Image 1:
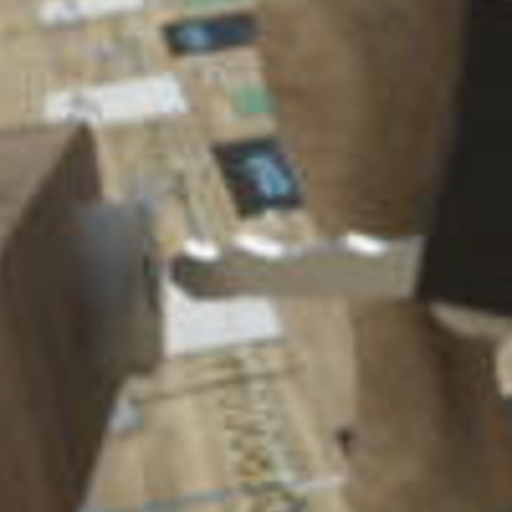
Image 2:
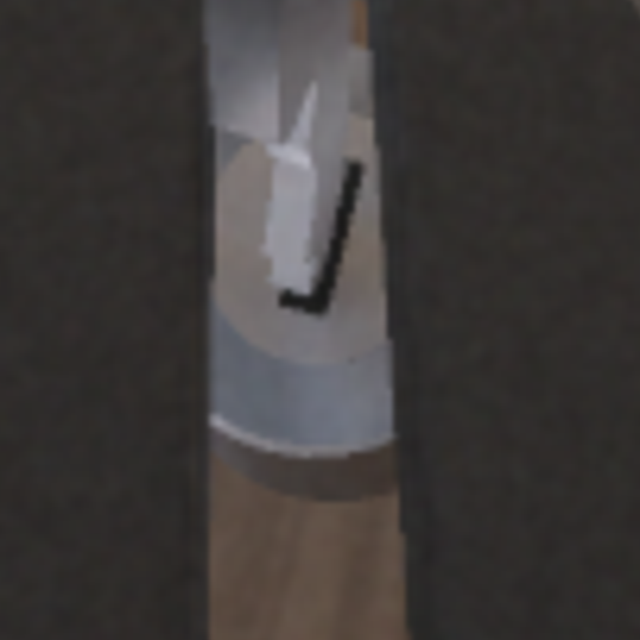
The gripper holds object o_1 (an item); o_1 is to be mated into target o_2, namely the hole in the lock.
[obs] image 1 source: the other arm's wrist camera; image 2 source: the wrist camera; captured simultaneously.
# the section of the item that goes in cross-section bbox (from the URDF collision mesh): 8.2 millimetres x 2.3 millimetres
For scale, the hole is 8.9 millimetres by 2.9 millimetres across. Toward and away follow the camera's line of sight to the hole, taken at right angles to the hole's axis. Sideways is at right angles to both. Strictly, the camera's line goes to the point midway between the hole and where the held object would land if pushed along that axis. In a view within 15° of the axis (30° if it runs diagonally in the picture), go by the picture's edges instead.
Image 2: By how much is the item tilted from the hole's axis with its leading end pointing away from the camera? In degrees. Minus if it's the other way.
4

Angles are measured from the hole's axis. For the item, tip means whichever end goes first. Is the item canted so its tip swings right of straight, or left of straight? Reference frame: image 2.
Left

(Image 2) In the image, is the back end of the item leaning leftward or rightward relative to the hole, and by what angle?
Rightward, 7°

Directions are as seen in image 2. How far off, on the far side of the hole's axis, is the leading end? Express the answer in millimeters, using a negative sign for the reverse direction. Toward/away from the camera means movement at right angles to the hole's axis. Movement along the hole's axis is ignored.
-2

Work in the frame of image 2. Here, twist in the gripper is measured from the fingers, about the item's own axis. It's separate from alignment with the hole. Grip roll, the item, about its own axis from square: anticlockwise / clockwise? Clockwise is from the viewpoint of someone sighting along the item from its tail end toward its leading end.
clockwise

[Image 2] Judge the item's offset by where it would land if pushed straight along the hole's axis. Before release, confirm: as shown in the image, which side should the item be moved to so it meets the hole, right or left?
Right

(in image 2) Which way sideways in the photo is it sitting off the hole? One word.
left
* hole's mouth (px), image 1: (149, 287)
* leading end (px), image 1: (168, 269)
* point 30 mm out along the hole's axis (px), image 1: (379, 266)
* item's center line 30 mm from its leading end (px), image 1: (398, 263)
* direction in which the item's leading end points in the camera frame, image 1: [-1.00, 0.01, 0.08]
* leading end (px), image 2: (305, 254)
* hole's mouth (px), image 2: (322, 233)
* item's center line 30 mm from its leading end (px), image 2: (306, 17)
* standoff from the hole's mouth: 3 mm
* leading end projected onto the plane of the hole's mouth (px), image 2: (312, 274)
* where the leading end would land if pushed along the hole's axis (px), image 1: (146, 271)

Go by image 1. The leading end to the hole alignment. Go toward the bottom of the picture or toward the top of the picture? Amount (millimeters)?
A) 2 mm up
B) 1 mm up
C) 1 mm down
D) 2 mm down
D
